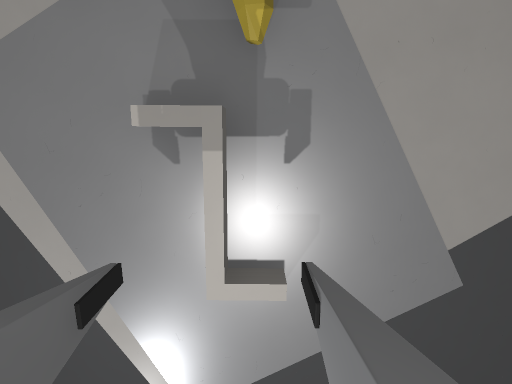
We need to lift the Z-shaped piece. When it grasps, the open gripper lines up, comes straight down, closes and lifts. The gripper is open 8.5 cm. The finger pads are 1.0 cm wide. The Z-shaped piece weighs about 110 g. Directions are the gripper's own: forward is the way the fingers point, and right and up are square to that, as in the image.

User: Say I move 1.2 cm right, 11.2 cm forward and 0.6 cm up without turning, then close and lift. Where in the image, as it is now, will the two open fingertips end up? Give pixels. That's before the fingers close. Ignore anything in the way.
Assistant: (195, 203) and (296, 202)

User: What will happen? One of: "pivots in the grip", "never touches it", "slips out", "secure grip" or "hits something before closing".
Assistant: secure grip

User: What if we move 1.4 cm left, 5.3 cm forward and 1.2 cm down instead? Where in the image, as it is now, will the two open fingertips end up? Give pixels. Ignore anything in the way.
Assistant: (139, 251) and (268, 250)

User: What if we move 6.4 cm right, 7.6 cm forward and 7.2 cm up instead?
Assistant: (256, 121) and (381, 120)
